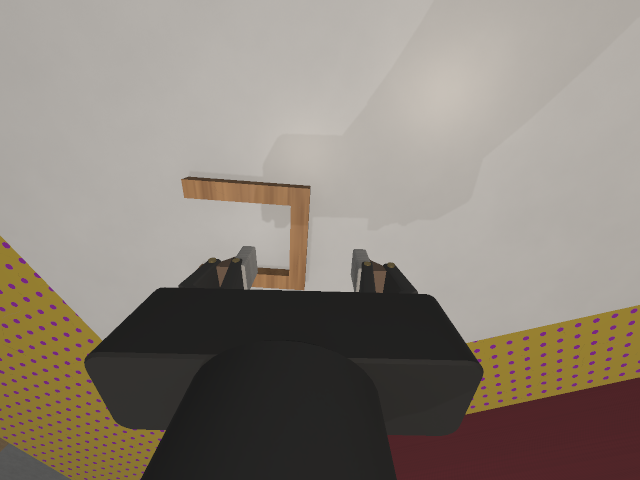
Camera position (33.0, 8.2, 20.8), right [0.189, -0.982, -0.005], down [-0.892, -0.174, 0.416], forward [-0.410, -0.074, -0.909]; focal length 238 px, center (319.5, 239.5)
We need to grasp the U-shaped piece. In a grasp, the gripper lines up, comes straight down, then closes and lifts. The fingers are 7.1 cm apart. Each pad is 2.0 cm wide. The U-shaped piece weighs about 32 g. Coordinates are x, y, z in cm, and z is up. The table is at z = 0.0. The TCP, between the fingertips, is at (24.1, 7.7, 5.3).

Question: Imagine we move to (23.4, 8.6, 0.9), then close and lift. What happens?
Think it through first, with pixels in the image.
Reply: Open fingertips: (258, 241) and (335, 243)
Their height above the table: 0.9 cm
Way in: clear.
The fingers overlap it by 0.3 cm from their tips.
Width at the pads: 1.5 cm
Once gripped, the pads press on it head-on.
Weight: about 32 g
Center of mass: (263, 238), 3.4 cm horizontally from the middle of where it's gripped
The pads can hold that.
Answer: It's held firmly, and lifts cleanly.

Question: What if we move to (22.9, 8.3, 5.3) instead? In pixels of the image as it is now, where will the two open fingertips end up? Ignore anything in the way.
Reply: (247, 272) and (340, 274)

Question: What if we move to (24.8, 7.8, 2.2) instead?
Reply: (265, 235) and (348, 237)

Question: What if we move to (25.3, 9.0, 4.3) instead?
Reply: (244, 237) and (337, 239)

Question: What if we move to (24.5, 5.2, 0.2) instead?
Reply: (296, 234) and (372, 236)
